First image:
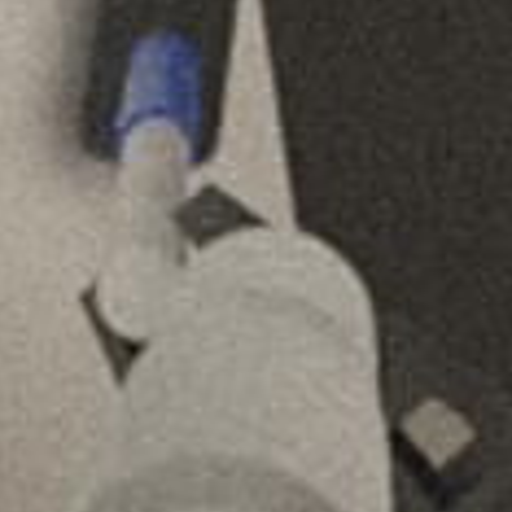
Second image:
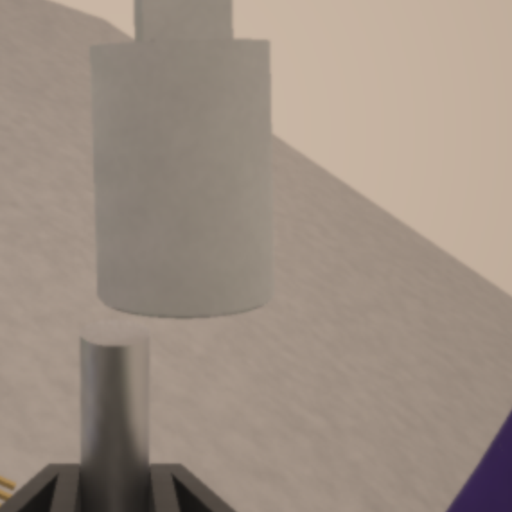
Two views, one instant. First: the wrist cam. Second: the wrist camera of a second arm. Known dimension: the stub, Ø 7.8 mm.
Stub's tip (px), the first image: [142, 294]
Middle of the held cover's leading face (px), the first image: [268, 333]
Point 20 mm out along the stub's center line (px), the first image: [136, 359]
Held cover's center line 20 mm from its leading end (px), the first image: [257, 394]
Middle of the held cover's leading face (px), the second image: [185, 294]
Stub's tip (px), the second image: [114, 332]
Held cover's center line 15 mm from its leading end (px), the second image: [181, 144]
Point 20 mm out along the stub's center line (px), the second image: [114, 152]
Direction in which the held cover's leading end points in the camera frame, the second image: [0.03, 1.00, 0.06]
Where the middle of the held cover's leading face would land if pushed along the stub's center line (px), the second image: [184, 362]
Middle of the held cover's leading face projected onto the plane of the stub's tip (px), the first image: [265, 311]

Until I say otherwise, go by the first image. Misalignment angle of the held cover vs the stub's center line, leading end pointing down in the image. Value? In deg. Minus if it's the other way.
+2.5

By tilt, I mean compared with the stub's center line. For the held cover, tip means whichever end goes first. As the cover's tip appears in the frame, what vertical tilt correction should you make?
Tip tilted up

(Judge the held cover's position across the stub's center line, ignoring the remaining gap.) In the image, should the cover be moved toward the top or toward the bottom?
Top

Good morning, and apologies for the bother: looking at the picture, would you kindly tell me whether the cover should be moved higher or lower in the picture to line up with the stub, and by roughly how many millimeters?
Higher, by 1.5 mm

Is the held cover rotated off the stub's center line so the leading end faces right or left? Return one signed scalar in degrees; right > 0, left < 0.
+4.3

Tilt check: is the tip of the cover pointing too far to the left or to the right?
right

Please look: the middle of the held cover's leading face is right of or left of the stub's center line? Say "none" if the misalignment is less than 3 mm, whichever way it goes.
Right

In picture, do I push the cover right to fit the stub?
No

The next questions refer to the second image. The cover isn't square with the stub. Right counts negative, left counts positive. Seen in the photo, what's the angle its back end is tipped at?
1.8°

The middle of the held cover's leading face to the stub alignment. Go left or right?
Left

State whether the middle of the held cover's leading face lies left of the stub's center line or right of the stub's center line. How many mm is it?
Right, 7.3 mm
